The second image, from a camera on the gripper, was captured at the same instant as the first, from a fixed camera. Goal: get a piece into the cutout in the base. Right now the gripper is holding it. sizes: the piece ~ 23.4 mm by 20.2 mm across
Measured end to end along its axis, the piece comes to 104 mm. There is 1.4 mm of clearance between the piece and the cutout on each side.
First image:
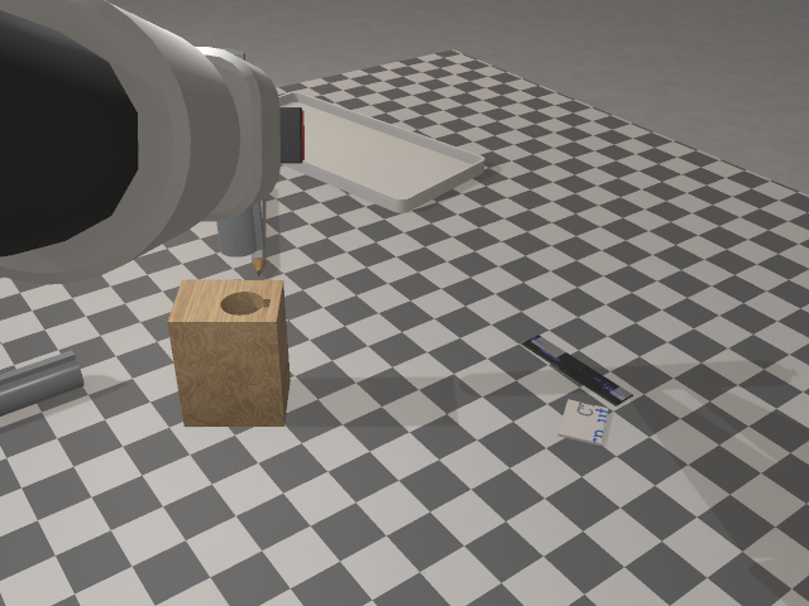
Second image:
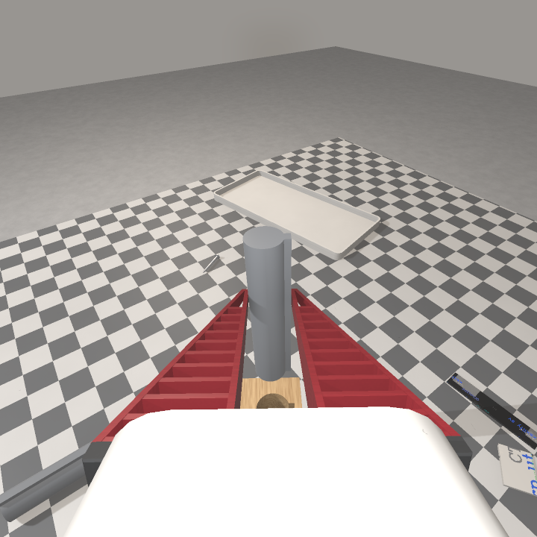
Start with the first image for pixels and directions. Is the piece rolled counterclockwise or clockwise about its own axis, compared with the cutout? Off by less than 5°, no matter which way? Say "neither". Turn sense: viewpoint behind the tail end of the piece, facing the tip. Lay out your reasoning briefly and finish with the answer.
Across its tip, its midline runs from (217, 249) to (261, 248)
Matched to the cutout, that would run from (217, 249) to (261, 248)
So it's rolled about 0°
Final answer: neither

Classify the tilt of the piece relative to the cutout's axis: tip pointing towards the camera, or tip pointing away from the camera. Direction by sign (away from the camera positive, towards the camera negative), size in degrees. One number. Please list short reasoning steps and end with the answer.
If it were straight, the piece would be seen about 60° from end-on
It's seen about 64° from end-on
Its tail end leans 64 - 60 = 4° away from the camera, so its tip points towards the camera
Final answer: -4

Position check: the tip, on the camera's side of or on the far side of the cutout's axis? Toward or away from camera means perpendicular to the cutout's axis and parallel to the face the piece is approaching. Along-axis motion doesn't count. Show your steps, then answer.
The first image: tip at (239, 248), cutout at (242, 303)
The second image: tip at (270, 368), cutout at (273, 408)
Let g be the gap along the axis, d the offset away from the first image's camera, and s the offset to the right in the first image
s ≈ 1.4 mm
In the first image it looks 29.4 mm out along the axis: 0.84 g + 0.55 d = 29.4
In the second image it looks 25.1 mm out along the axis: 0.46 g + 0.87 d + 0.18 s = 25.1
Solving: g = 24.9 mm, d = 15.4 mm
Final answer: far side
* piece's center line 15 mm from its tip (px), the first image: (236, 223)
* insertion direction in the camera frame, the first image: [-0.02, 0.83, 0.55]
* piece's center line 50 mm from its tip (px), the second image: (267, 315)
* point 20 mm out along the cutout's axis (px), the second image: (273, 393)
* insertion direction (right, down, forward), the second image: [0.01, 0.75, 0.66]
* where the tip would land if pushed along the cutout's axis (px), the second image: (270, 388)
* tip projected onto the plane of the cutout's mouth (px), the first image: (243, 287)

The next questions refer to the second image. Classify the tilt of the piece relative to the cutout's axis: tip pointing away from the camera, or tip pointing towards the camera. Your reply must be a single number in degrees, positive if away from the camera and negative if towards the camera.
-3
